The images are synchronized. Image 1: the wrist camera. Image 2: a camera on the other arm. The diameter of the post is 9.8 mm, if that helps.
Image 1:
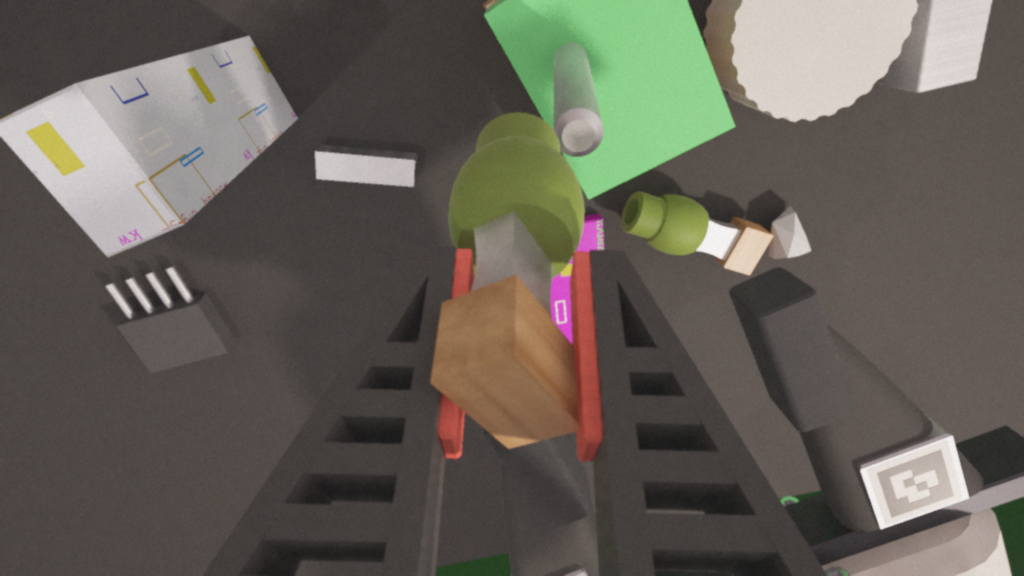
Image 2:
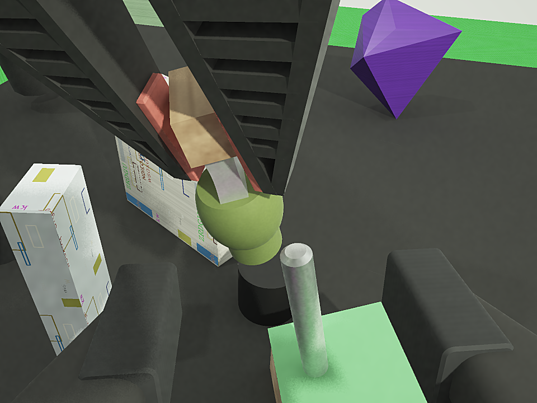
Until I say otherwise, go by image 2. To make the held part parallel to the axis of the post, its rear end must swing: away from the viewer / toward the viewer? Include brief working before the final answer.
Leading end at (255, 242)
50 mm back along its center line: (205, 114)
If it were straight, that would be at (217, 87)
The difference has a component of 19.0 px toward the viewer
At about 1.96 px/mm, that's 19.0 / 1.96 = 9.7 mm
Its rear end leans asin(9.7 / 50) = 11° that way, so its leading end points away from the viewer
So: Away
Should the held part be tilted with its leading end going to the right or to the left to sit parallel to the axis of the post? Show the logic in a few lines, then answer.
Leading end at (255, 242)
50 mm back along its center line: (205, 114)
If it were straight, that would be at (217, 87)
The difference has a component of 14.9 px to the left
At about 4.51 px/mm, that's 14.9 / 4.51 = 3.3 mm
Its rear end leans asin(3.3 / 50) = 4° that way, so its leading end points to the right
So: Left
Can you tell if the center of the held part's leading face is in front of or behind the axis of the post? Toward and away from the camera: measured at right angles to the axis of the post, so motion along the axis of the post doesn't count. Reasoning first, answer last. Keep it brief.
Image 2: leading end at (255, 242), post at (295, 250)
Image 1: leading end at (518, 150), post at (578, 136)
Let g be the gap along the axis, d the offset away from image 2's camera, and s the offset to the right in image 2
s ≈ -11.0 mm
In image 2 it looks 4.4 mm out along the axis: 0.7 g + 0.71 d + 0.04 s = 4.4
In image 1 it looks 0.9 mm out along the axis: 0.34 g - 0.89 d - 0.32 s = 0.9
Solving: g = 2.8 mm, d = 4.0 mm
So: Behind
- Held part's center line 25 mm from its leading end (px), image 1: (515, 235)
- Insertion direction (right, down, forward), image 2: [0.16, 0.77, 0.62]
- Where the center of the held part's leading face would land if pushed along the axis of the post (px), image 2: (257, 249)
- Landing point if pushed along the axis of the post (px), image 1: (518, 144)
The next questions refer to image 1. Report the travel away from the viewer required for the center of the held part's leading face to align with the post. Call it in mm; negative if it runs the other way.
-1.7
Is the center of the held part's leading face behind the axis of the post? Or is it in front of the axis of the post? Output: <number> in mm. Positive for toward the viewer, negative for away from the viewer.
-1.7
